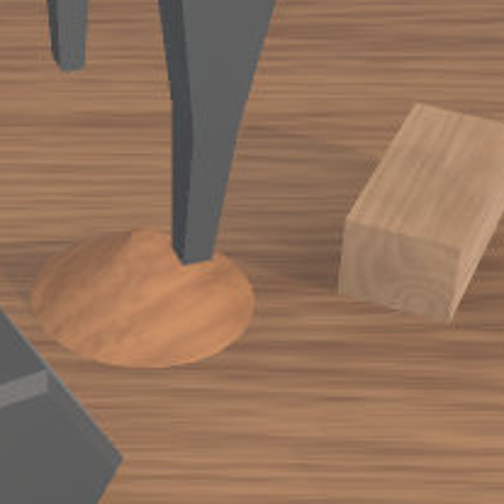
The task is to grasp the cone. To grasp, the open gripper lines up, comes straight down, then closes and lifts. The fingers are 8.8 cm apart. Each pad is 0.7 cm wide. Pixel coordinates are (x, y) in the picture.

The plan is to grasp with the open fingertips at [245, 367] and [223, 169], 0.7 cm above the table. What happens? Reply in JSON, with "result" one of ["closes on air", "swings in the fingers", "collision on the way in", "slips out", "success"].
{"result": "closes on air"}
